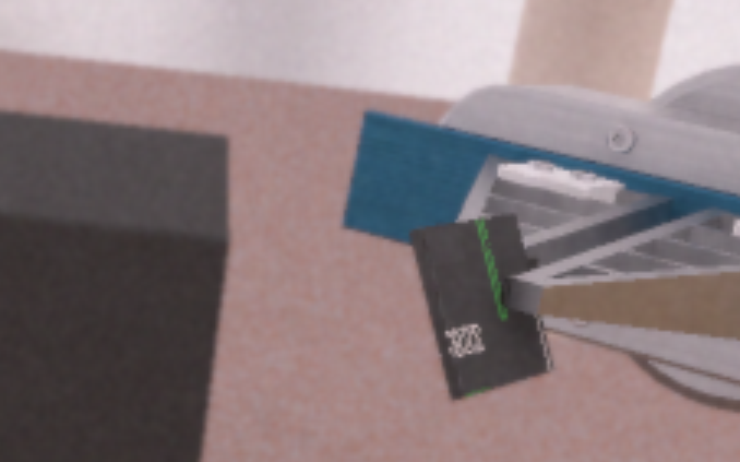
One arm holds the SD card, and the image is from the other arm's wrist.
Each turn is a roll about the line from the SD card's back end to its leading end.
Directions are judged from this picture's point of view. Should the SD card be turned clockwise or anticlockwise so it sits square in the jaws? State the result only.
clockwise
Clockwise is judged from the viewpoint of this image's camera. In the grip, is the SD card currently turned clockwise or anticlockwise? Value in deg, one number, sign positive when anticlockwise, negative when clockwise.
28
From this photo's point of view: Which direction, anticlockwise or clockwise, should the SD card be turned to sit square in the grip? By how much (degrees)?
28° clockwise
